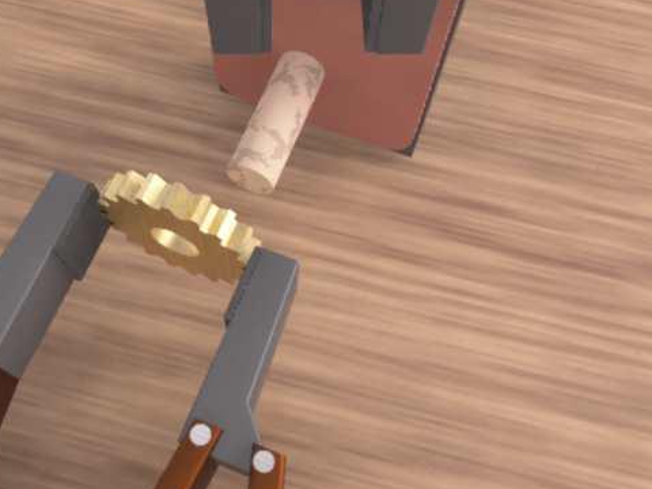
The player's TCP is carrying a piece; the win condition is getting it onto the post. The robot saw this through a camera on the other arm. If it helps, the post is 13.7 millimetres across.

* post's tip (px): (249, 179)
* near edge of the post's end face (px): (254, 170)
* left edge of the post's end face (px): (226, 168)
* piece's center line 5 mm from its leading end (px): (178, 235)
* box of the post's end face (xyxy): [226, 165, 273, 193]
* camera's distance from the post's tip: 20.3 cm
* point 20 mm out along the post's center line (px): (219, 243)
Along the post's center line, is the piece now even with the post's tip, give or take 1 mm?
no
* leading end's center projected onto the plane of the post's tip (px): (212, 166)
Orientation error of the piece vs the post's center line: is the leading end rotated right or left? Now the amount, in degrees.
0.8° right
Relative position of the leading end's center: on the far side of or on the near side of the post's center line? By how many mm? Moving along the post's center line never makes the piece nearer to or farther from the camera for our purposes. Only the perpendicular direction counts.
2.9 mm to the far side
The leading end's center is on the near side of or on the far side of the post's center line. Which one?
far side
